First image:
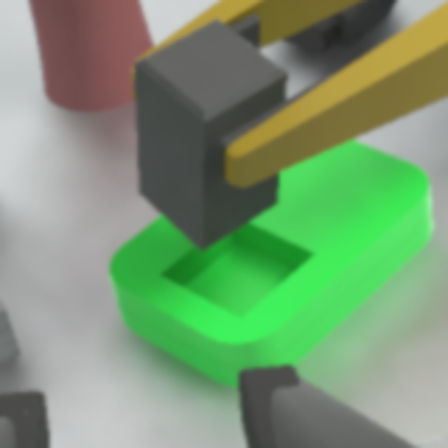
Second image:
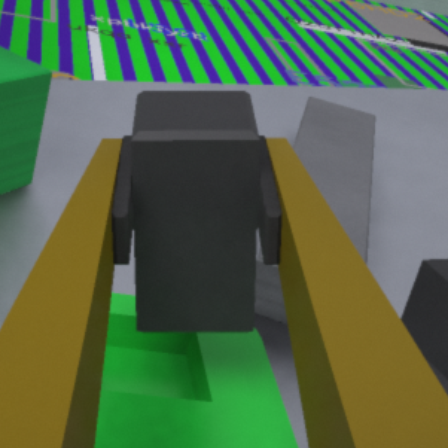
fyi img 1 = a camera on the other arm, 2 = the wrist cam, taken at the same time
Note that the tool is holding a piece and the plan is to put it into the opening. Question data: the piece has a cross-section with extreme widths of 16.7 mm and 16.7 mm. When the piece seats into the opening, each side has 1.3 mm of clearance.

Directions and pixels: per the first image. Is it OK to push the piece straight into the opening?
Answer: Not yet. Tilt the piece's tail end 8 degrees left and 10 degrees away from the camera, pivoting on its tip. Turn it 7 degrees counterclockwise, as seen from its tail end. Shift the piece 2.9 mm right and 4.7 mm toward the camera. Then push it straight in.
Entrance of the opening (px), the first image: (237, 264)
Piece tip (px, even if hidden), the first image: (208, 202)
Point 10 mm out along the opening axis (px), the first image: (229, 219)
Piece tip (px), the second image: (194, 302)
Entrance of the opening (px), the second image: (143, 353)
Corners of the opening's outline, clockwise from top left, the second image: (81, 309), (194, 323), (212, 402), (83, 388)
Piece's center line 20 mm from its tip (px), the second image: (194, 183)
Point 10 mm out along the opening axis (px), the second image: (157, 299)
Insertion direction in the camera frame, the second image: [-0.22, 0.92, 0.33]
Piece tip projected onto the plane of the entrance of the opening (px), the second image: (178, 360)
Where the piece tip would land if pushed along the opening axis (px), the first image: (217, 250)
